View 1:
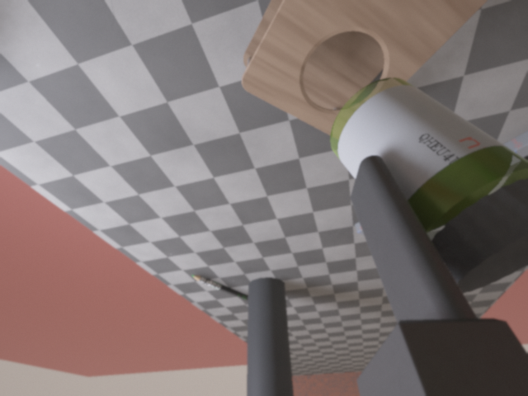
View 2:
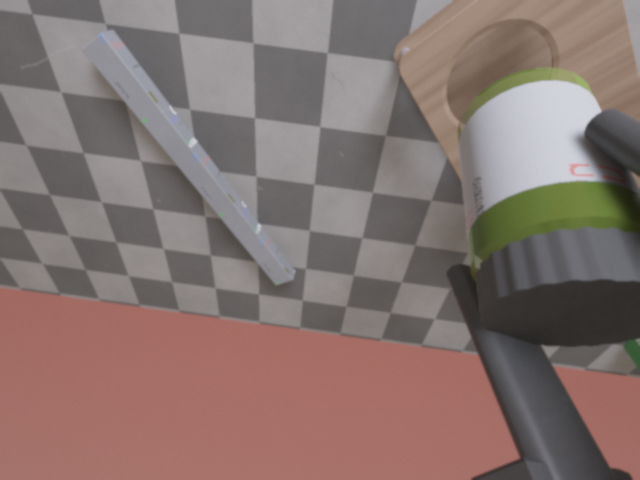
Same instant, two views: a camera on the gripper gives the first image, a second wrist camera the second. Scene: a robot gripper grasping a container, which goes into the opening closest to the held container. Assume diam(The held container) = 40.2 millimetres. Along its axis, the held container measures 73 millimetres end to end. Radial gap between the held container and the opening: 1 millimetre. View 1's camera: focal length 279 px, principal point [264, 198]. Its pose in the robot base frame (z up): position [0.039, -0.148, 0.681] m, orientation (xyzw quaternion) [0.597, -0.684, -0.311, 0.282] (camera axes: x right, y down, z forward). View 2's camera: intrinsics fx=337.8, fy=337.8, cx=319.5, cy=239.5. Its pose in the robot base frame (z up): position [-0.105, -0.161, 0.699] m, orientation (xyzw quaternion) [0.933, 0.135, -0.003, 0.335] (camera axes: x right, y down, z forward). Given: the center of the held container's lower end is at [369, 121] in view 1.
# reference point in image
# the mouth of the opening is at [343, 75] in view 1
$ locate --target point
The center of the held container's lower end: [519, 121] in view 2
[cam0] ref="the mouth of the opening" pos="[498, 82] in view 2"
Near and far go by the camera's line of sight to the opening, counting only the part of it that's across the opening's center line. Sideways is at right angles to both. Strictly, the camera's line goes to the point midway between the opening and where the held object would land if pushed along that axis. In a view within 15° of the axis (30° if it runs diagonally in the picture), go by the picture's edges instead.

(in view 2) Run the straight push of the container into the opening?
Not yet. Tilt the container's tail end 3.9° right and 17.0° up in the image, pivoting on its leading end. Move the container 0.35 cm right and 0.33 cm up in the image. Then push it straight in.
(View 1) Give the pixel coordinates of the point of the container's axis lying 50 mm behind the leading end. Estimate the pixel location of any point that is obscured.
[455, 200]
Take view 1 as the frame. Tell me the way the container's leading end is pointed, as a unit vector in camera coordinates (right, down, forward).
[-0.31, -0.69, 0.65]
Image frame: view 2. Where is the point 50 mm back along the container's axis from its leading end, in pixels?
[550, 238]
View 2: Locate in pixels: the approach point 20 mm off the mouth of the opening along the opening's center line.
[514, 96]
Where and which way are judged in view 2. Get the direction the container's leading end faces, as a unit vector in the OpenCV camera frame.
[0.16, -0.82, 0.55]
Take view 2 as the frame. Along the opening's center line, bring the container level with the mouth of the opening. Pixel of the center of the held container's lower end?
[487, 90]
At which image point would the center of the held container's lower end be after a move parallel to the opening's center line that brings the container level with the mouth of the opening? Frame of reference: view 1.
[350, 79]
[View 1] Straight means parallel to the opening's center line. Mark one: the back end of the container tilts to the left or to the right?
right
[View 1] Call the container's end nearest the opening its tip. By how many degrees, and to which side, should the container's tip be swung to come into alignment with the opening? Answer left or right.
15.9 degrees, right
